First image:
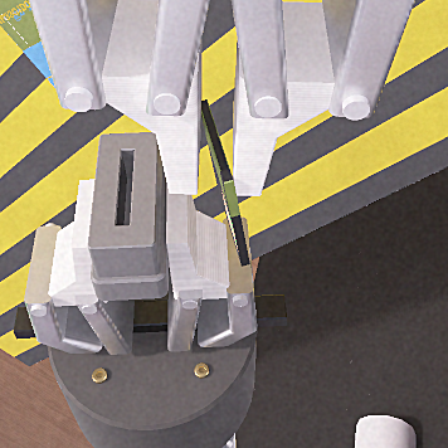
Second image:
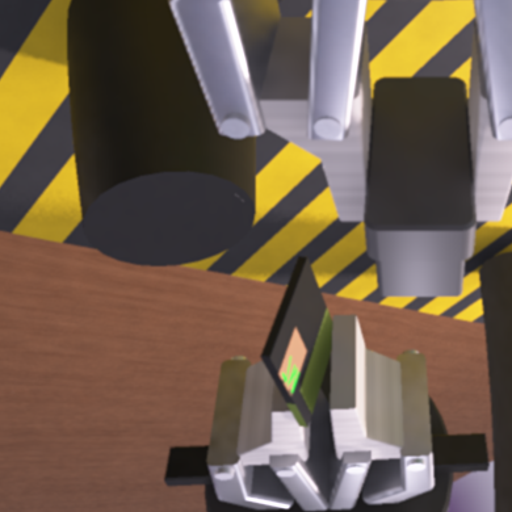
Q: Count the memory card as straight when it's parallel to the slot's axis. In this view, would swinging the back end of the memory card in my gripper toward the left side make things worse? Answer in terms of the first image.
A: Yes
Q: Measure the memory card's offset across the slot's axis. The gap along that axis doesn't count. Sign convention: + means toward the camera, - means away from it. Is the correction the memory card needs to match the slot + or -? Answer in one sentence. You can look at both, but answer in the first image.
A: The correction is -.
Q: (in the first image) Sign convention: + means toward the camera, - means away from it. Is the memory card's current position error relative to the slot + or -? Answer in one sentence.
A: The error is +.
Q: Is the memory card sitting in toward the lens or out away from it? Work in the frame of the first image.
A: in
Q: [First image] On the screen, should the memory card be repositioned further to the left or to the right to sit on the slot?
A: It should be repositioned further to the left.
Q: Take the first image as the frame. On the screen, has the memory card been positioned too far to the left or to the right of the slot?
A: It has been positioned too far to the right.
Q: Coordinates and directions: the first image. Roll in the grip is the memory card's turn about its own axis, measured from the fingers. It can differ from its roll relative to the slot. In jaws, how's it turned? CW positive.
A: -15°
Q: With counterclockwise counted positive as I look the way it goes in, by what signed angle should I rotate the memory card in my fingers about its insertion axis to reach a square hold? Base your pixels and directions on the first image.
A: -15°
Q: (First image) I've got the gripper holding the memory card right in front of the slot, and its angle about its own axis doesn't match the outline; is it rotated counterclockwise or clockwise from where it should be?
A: It's rotated 11° counterclockwise from where it should be.
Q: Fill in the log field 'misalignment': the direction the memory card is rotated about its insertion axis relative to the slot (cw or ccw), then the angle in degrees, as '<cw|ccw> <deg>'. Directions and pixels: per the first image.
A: ccw 11
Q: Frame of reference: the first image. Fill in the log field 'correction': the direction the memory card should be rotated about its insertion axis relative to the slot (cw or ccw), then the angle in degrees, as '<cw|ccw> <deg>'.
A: cw 11
